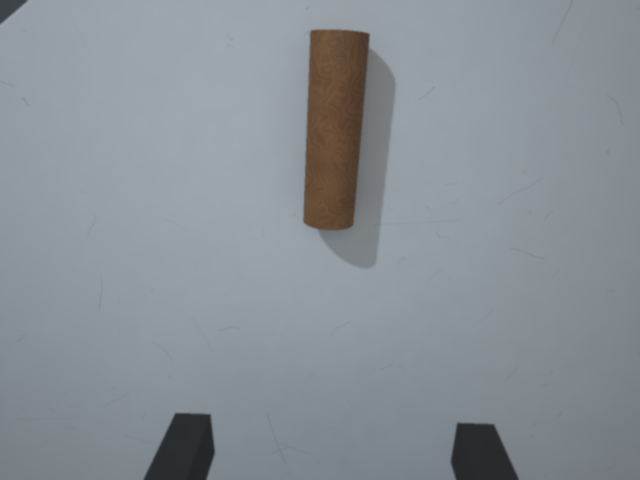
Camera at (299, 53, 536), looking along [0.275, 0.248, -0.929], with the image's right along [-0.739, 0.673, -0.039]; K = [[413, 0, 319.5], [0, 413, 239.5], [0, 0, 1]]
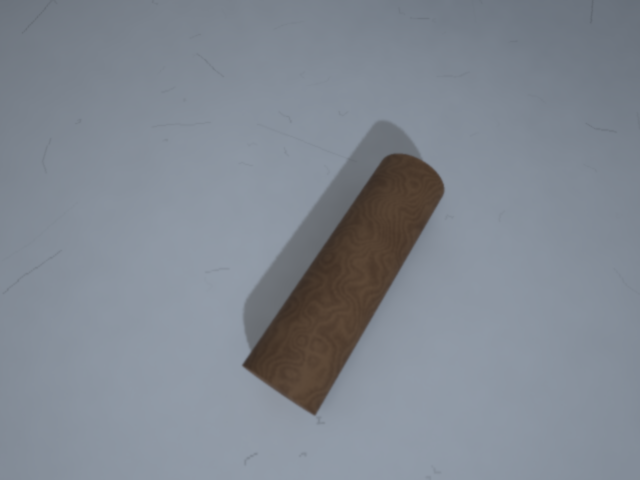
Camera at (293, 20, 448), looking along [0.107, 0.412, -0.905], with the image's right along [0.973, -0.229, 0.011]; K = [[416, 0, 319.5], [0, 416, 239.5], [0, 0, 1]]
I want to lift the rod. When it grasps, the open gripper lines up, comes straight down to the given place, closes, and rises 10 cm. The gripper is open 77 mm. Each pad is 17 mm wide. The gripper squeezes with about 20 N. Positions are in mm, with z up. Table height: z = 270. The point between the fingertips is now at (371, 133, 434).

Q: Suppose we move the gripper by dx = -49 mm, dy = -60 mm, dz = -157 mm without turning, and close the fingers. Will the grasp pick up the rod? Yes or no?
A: Yes

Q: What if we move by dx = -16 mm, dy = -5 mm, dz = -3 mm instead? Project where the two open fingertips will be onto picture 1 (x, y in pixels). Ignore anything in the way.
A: (240, 387) and (483, 395)

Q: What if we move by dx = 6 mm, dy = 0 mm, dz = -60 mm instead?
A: (241, 334) and (407, 338)

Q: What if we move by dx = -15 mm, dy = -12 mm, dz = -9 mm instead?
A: (226, 364) and (462, 372)

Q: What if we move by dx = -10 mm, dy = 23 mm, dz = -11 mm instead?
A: (288, 429) and (505, 437)

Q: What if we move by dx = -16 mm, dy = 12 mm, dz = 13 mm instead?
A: (268, 461) and (533, 471)

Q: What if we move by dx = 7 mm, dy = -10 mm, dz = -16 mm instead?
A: (194, 388) and (409, 395)

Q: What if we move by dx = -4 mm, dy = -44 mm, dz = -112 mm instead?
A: (216, 216) and (357, 219)

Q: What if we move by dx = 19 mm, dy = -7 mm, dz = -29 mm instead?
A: (190, 384) and (383, 391)
